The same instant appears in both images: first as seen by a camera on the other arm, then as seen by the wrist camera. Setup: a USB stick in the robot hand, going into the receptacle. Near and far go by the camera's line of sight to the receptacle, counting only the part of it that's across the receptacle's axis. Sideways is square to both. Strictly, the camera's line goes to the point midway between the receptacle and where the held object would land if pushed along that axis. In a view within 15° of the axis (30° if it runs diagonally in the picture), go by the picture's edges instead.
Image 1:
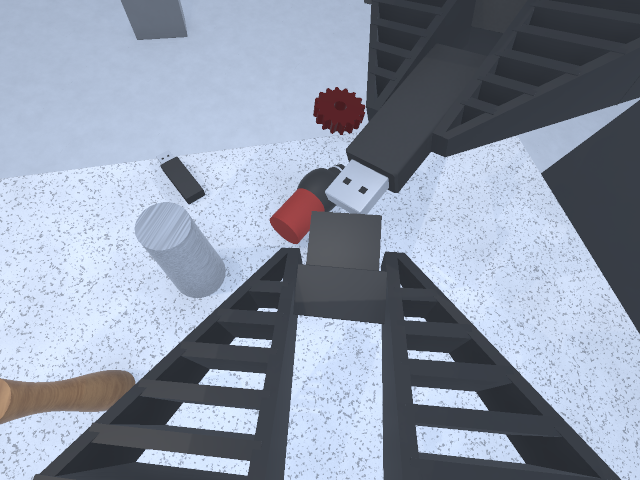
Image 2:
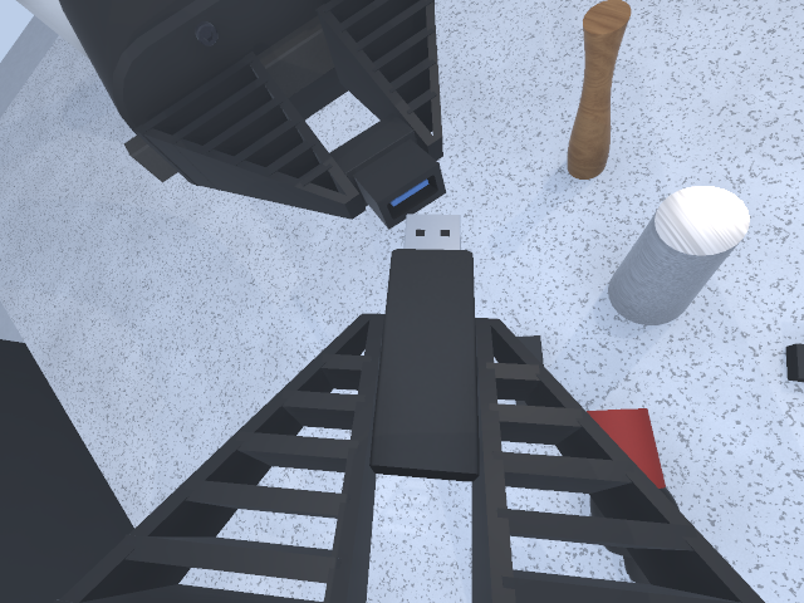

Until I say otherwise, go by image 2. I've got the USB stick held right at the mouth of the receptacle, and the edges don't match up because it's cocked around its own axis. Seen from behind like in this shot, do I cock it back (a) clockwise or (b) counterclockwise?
b

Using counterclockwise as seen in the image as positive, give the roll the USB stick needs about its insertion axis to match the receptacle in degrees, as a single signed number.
14

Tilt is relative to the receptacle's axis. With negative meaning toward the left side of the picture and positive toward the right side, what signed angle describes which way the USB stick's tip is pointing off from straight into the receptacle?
+32°

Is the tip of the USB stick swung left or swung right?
It's swung right.

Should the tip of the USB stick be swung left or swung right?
It should be swung left.

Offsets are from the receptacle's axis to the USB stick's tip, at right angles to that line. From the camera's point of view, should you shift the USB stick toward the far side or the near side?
The near side

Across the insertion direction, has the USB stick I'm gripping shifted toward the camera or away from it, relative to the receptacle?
It has shifted away from the camera.

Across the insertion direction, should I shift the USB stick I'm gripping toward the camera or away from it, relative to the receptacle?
I should shift it toward the camera.
